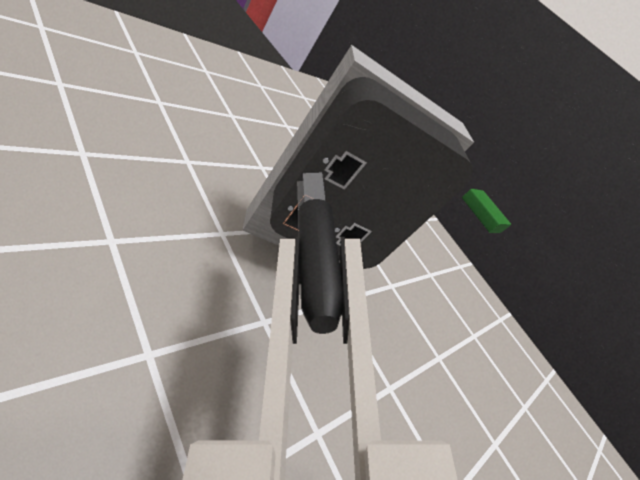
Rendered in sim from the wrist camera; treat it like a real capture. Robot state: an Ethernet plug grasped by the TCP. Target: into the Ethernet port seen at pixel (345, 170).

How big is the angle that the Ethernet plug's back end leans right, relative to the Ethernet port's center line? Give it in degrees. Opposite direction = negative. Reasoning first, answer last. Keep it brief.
Tip at [312, 185]
50 mm back along its center line: [322, 303]
If it were straight, that would be at [311, 299]
The difference has a component of 10.1 px right
At about 3.8 px/mm, that's 10.1 / 3.8 = 2.7 mm
Its back end leans asin(2.7 / 50) = 3° that way, so its tip points left
=> 3
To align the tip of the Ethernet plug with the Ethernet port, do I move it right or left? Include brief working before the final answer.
Tip at [312, 185], Ethernet port at [345, 170]
Gap along the axis ≈ 8.8 mm
Pushed straight in, it lands at [312, 171]
Its miss has a component of 32.4 px left
Scale that way ≈ 2.68 px/mm
Offset = 32.4 / 2.68 = 12.1 mm
=> right
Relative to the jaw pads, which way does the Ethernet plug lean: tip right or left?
left
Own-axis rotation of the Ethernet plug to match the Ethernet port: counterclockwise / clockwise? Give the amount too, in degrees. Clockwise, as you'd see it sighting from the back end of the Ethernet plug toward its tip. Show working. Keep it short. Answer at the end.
Across its tip, its midline runs from [300, 186] to [325, 185]
Matched to the Ethernet port, that would run from [302, 181] to [323, 190]
So it's rolled about 32° counterclockwise
=> 32° clockwise
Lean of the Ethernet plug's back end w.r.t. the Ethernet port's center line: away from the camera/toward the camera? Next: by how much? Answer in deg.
2° away
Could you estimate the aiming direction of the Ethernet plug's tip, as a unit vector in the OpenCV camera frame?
[-0.06, -0.72, 0.69]
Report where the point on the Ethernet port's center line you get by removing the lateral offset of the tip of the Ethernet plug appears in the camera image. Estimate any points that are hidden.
[346, 185]
